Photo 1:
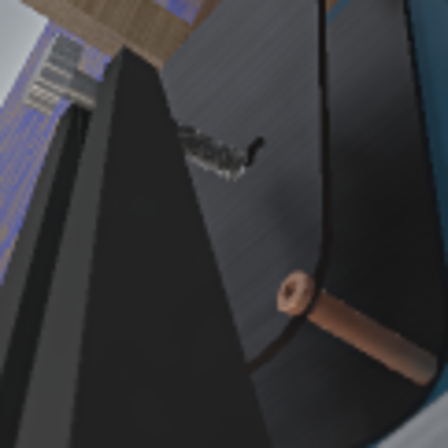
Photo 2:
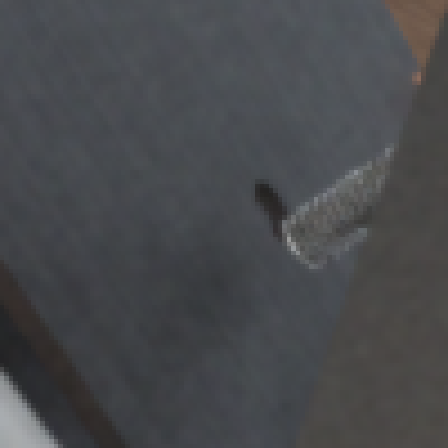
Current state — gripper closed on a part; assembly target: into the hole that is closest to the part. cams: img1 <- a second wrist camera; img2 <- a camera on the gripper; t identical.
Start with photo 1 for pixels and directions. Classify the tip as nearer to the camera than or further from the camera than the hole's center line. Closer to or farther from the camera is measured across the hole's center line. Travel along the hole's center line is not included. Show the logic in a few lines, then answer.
Photo 1: tip at (240, 168), hole at (253, 151)
Photo 2: tip at (300, 245), hole at (273, 211)
Let g be the gap along the axis, d the offset away from photo 1's camera, and s the offset downward in photo 1
s ≈ 4.0 mm
In photo 1 it looks 0.6 mm out along the axis: 0.92 g + 0.39 d = 0.6
In photo 2 it looks 4.1 mm across the axis (down is positive): -0.79 d - 0.61 s = 4.1
Solving: g = 4.2 mm, d = -8.3 mm
So: Nearer
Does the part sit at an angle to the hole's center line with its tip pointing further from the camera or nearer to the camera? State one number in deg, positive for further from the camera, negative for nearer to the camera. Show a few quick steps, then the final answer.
If it were straight, the part would be seen about 67° from end-on
It's seen about 73° from end-on
Its tail end leans 73 - 67 = 6° further from the camera, so its tip points nearer to the camera
So: -6
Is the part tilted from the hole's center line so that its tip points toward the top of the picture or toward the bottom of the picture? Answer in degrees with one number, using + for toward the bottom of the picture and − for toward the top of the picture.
-5
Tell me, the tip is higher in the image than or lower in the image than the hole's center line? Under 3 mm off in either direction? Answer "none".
Lower
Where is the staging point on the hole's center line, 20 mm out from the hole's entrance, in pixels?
(170, 100)
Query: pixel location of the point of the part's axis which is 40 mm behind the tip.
(50, 73)
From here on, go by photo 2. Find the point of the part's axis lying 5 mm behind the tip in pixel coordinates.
(340, 217)
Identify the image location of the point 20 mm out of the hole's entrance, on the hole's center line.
(443, 125)
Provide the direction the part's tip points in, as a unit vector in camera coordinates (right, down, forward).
[-0.80, 0.57, 0.20]
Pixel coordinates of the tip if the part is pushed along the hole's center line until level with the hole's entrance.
(264, 263)
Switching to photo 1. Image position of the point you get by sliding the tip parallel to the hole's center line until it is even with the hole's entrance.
(257, 178)
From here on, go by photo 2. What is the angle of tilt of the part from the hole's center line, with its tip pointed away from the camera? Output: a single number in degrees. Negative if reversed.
0
